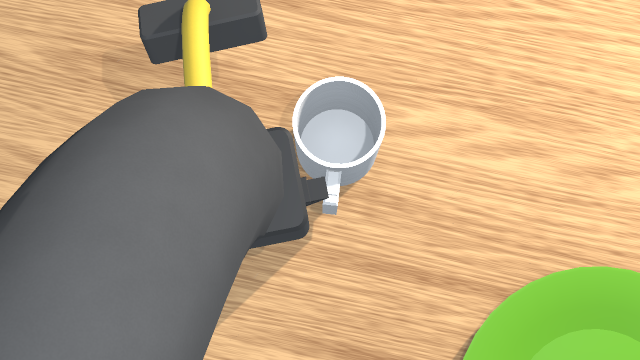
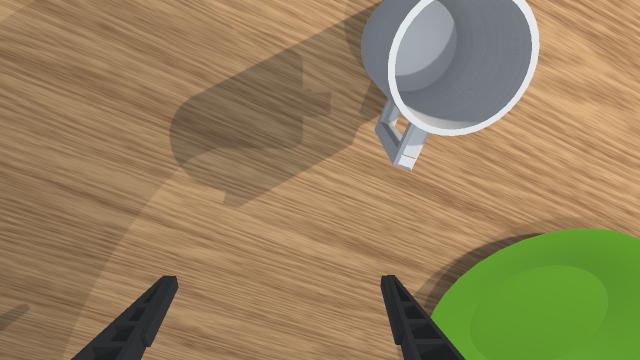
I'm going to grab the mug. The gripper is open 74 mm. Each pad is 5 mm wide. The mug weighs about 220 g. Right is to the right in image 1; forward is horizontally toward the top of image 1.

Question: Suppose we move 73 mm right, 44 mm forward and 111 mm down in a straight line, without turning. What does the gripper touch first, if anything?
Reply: Nothing
